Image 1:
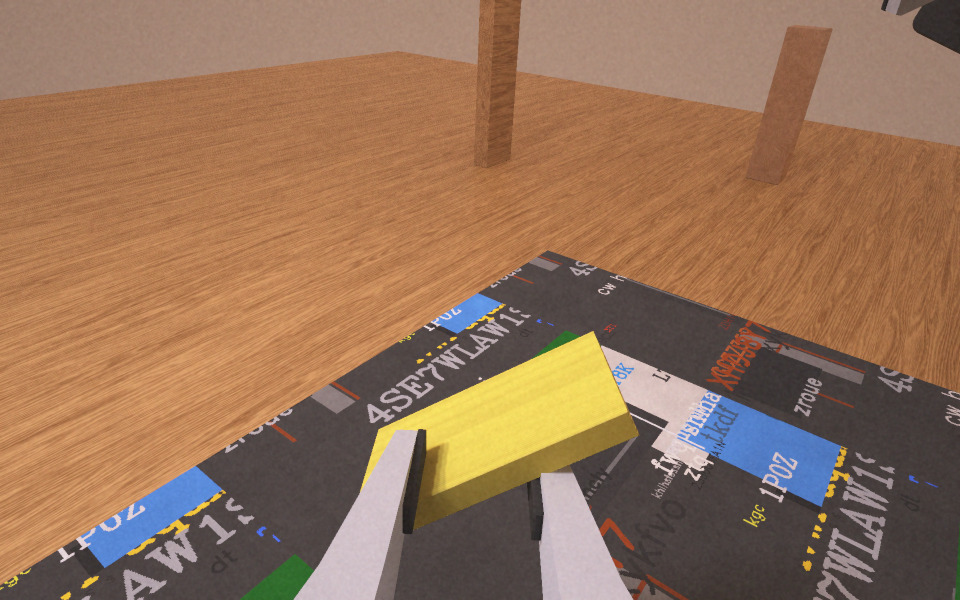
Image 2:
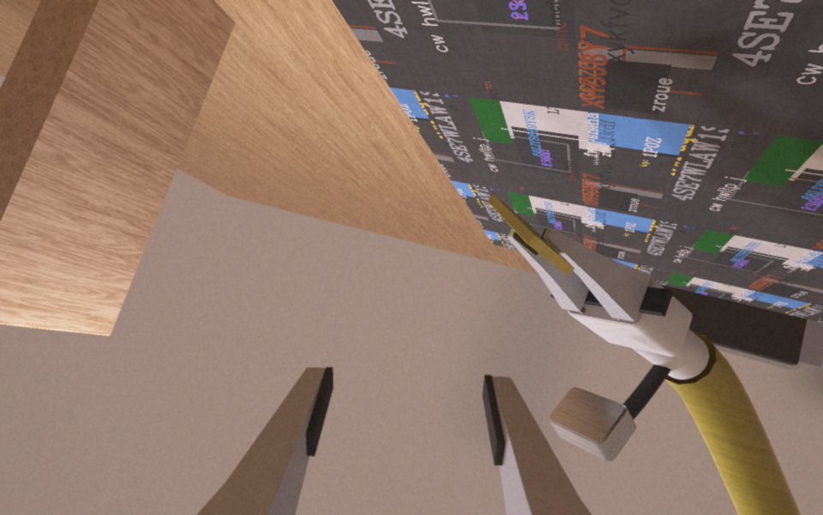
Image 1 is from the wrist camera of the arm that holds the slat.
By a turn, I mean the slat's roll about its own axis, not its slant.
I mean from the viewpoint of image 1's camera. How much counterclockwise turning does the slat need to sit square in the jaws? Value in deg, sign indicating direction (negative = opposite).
-30.0
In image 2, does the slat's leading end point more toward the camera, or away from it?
Toward
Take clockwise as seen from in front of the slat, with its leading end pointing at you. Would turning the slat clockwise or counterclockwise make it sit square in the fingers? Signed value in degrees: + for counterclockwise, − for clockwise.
+30.0
